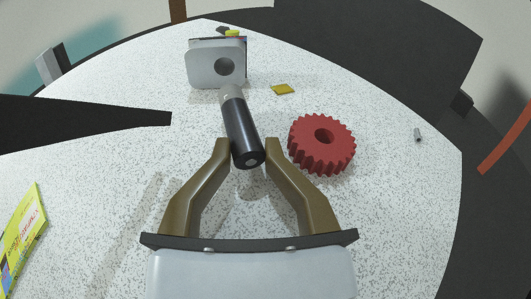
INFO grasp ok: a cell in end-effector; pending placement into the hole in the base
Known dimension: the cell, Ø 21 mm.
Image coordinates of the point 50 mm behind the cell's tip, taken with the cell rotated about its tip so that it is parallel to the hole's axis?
(224, 135)

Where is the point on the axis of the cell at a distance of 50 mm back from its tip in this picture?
(243, 137)

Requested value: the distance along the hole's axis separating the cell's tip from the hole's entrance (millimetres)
43 mm

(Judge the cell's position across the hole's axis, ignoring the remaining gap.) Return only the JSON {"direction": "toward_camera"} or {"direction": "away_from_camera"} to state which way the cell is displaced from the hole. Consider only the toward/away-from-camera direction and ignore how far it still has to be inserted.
{"direction": "away_from_camera"}

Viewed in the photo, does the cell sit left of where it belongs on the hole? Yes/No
No

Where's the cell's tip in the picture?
(229, 93)

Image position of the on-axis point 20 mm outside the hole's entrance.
(222, 75)

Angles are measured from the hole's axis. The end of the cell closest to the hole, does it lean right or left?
It leans left.

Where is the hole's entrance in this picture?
(224, 66)

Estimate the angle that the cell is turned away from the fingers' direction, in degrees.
15 degrees

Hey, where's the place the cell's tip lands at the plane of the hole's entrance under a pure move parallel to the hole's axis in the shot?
(233, 70)

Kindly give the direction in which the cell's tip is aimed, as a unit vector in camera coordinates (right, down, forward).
[-0.29, -0.77, 0.56]

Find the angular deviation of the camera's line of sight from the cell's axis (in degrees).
38 degrees
